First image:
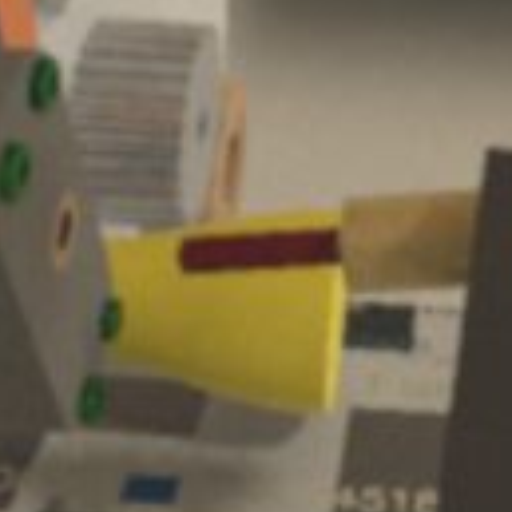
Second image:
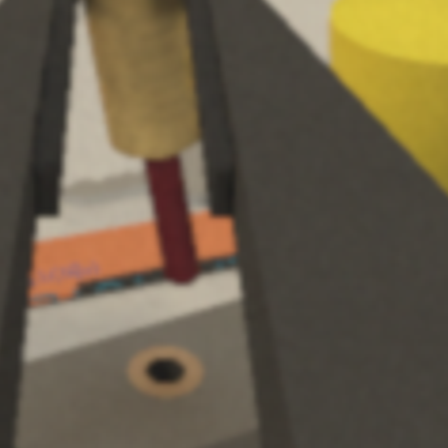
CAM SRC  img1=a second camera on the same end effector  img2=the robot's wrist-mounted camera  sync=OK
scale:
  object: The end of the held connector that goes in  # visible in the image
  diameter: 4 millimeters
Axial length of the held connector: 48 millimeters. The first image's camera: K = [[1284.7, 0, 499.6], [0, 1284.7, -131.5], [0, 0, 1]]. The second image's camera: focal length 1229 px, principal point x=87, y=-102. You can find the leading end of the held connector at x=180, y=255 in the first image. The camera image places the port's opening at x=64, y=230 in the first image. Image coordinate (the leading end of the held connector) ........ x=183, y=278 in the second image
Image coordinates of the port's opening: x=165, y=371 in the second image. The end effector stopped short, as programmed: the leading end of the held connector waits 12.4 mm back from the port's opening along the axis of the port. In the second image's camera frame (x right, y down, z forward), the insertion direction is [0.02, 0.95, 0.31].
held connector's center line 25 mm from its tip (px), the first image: x=413, y=241
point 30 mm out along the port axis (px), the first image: x=345, y=248
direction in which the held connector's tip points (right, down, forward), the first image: [-1.00, 0.07, 0.03]
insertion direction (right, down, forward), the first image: [-1.00, -0.07, -0.03]
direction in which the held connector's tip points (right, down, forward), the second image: [0.18, 0.93, 0.31]
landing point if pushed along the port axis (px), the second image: x=183, y=373
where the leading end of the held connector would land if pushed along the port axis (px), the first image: x=64, y=248
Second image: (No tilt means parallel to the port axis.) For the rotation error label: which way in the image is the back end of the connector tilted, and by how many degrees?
Left, 9°
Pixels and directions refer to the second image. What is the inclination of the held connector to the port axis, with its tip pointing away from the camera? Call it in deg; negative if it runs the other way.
1
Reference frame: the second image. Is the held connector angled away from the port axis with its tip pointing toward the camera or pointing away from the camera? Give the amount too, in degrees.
away, 1 degree
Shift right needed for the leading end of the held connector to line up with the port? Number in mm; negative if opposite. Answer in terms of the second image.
-2
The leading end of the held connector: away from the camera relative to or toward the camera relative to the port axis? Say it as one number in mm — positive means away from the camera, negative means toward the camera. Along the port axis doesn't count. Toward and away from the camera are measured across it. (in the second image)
0
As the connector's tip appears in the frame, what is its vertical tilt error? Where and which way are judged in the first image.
Tip tilted down
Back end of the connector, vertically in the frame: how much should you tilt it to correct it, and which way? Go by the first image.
7°, down
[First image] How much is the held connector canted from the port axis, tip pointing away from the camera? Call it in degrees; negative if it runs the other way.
5
